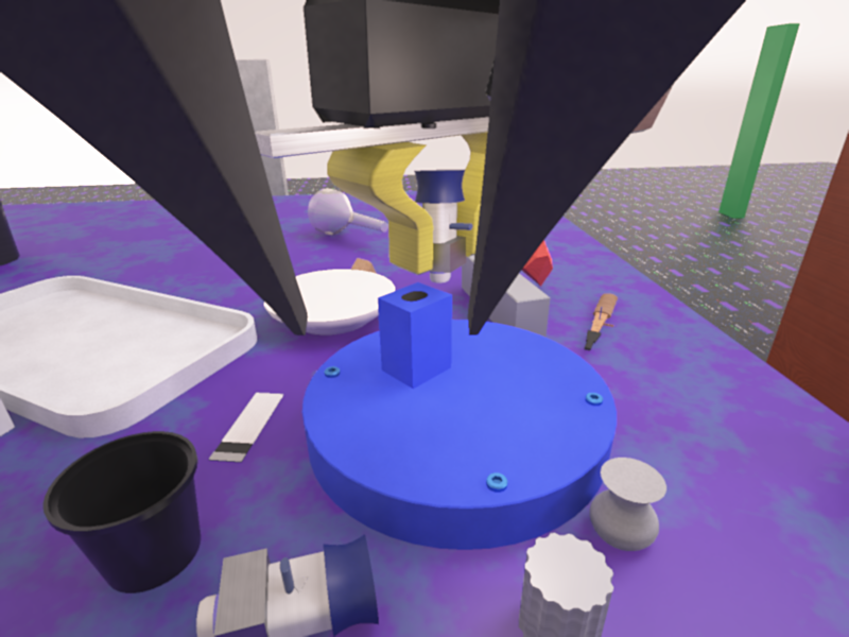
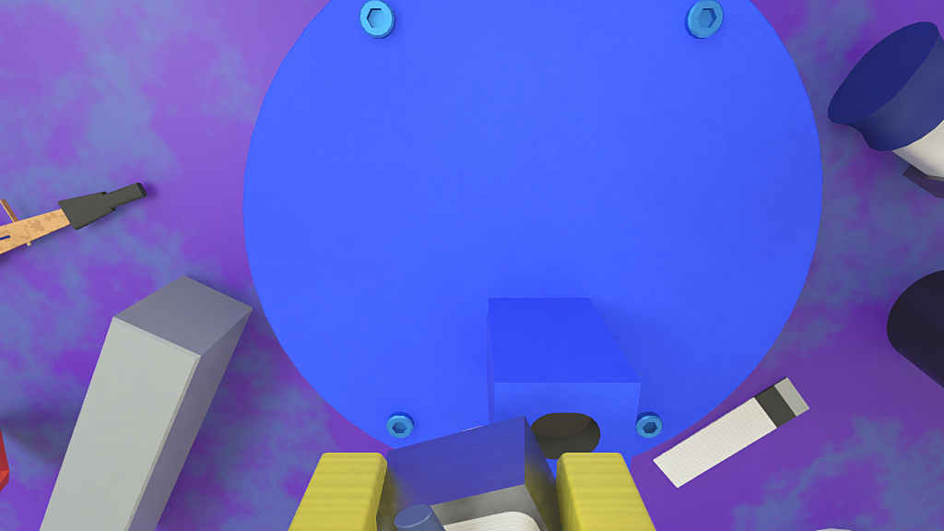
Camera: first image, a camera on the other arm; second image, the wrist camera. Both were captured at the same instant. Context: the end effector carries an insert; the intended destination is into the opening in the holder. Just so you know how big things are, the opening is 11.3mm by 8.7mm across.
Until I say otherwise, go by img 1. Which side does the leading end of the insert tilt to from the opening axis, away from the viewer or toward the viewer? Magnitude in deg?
8.1° toward

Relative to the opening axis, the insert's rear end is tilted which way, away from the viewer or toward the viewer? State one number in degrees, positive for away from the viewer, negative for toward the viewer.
+8.1
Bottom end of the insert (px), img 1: (440, 280)
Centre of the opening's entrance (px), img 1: (414, 296)
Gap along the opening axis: 0.31 cm

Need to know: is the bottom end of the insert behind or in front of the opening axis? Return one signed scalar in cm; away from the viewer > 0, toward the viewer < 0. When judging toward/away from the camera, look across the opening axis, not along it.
+0.84

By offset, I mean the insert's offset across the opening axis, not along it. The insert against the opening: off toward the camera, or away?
away
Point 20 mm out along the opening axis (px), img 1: (413, 246)
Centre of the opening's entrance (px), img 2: (563, 436)
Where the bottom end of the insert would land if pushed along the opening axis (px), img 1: (440, 287)

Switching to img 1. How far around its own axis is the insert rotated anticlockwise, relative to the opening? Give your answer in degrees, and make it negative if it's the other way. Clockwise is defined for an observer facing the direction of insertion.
+23.2

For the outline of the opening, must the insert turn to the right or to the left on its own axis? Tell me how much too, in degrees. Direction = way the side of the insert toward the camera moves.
23.2° left
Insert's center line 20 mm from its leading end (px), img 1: (440, 229)
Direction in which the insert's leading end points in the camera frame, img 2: [0.10, -0.41, 0.91]
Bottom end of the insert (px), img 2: (480, 444)

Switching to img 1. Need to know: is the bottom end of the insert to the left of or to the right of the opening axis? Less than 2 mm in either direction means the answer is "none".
Right

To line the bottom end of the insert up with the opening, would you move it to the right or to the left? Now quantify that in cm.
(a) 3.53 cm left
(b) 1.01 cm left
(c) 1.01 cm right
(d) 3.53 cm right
b
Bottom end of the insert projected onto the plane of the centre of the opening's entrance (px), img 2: (479, 430)

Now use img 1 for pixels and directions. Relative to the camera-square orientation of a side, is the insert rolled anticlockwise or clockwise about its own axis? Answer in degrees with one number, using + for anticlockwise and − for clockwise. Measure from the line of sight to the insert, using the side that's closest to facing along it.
-21.0
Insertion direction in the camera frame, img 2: [0.00, -0.32, 0.95]

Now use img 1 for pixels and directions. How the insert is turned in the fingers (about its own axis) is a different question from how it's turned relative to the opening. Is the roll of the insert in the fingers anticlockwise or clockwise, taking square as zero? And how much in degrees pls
23.5° anticlockwise
